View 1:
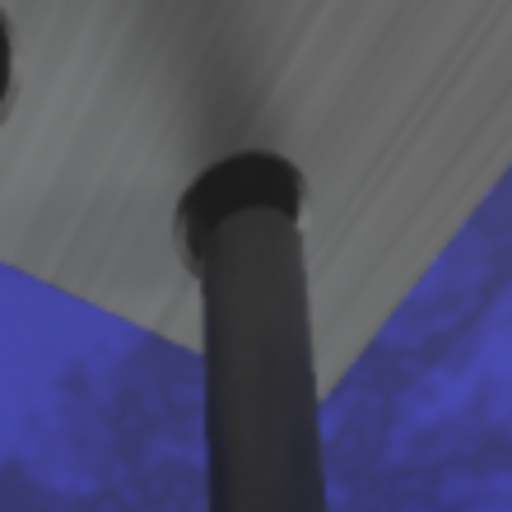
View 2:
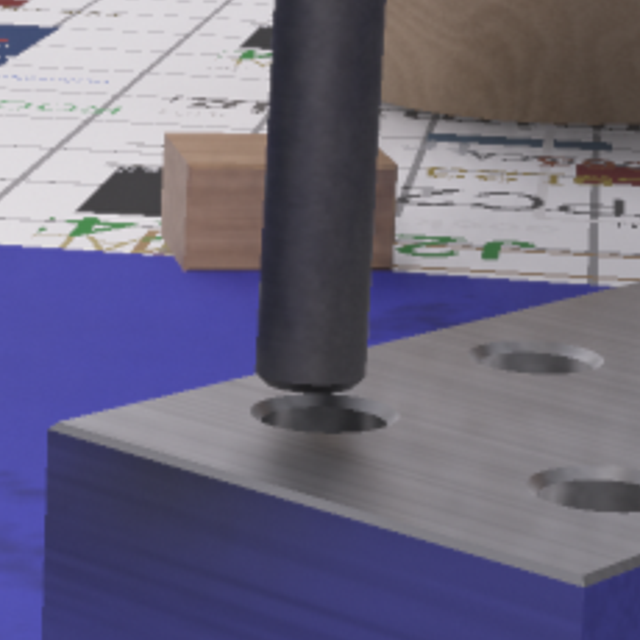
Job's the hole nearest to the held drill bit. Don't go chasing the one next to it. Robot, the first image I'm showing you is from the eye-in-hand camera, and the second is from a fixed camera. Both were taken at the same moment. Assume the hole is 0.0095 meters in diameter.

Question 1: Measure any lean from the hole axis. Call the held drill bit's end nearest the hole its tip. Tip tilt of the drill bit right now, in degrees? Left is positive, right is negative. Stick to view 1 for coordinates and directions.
-3°
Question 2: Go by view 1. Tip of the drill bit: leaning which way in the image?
Right
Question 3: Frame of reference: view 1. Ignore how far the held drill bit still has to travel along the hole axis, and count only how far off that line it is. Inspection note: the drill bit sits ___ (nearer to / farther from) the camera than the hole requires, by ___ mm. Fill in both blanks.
Farther from, 1.2 mm
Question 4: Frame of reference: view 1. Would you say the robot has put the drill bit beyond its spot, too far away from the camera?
Yes
